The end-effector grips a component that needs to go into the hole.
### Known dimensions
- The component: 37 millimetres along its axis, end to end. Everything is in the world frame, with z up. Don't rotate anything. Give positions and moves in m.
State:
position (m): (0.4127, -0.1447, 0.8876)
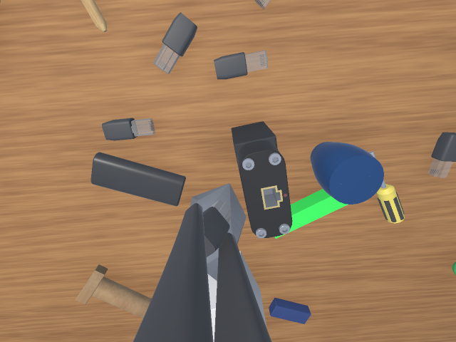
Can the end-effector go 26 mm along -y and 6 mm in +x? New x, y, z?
(0.4187, -0.1707, 0.8876)
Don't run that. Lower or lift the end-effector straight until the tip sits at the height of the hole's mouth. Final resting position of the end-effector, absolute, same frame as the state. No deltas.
(0.4127, -0.1447, 0.8856)
